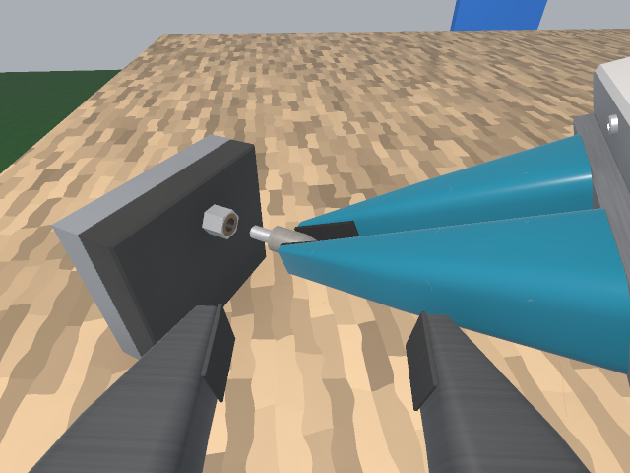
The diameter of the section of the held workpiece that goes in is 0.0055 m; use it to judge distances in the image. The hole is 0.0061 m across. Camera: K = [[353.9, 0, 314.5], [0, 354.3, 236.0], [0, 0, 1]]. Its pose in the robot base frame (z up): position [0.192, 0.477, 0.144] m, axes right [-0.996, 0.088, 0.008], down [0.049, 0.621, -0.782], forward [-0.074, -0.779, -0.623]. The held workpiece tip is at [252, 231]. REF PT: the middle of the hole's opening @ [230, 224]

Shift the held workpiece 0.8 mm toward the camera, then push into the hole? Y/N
No. That move goes the wrong way. Tilt the held workpiece's back end 4° away from the camera, pivoting on its tip. Move the held workpiece 0.8 mm away from the camera. Then guide it straight in.
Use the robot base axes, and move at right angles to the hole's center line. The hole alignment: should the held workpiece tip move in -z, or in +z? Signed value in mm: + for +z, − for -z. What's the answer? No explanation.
-0.7
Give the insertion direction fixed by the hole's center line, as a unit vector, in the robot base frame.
[0.87, -0.50, 0.00]
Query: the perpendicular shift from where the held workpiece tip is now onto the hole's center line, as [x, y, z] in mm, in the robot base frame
[-0.2, -0.4, -0.7]
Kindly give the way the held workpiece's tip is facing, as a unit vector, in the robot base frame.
[0.84, -0.54, -0.05]
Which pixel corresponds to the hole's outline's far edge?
[233, 225]
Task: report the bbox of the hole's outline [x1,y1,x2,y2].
[225, 217, 234, 231]
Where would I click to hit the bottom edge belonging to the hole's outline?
[228, 231]
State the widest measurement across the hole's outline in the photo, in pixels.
14 px
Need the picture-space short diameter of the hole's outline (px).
8 px
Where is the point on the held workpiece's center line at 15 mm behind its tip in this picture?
[283, 240]
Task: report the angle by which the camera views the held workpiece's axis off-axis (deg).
57°
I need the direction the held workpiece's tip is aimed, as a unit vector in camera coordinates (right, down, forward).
[-0.88, -0.26, 0.39]
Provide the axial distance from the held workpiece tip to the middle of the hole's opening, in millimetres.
11.5 mm
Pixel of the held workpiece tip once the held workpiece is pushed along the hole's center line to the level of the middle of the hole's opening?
[229, 224]
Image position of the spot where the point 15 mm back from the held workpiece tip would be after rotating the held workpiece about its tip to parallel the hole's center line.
[284, 241]
